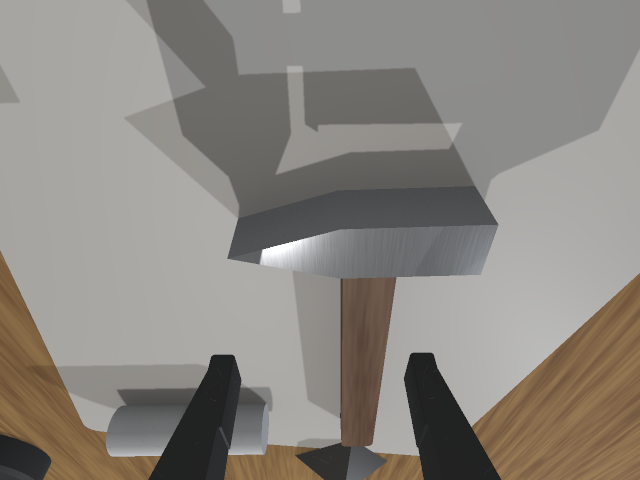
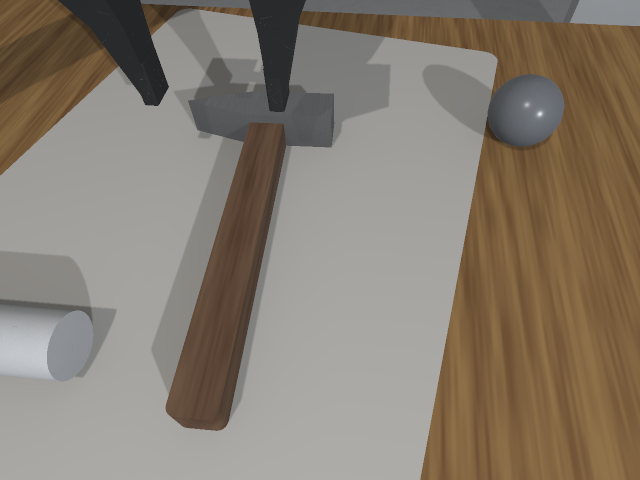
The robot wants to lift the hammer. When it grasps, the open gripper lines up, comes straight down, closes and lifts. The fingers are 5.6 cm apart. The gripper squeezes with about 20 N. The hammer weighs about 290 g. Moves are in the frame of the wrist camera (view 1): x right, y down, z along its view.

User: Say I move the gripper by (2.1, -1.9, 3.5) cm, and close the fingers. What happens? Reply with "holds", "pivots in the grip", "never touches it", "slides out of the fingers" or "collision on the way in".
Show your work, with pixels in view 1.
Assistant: Open fingertips: (305, 294) and (435, 293)
Their height above the table: 0.6 cm
Way in: clear.
The fingers overlap it by 1.1 cm from their tips.
Width at the pads: 2.0 cm
Once gripped, the pads press on it head-on.
Weight: about 290 g
Center of mass: (376, 253), 2.8 cm horizontally from the middle of where it's gripped
The pads can hold that.
Answer: holds

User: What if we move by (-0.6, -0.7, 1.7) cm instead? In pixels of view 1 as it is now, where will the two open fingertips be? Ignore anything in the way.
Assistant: (231, 334) and (378, 333)

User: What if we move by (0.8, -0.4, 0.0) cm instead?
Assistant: (262, 354) and (430, 352)
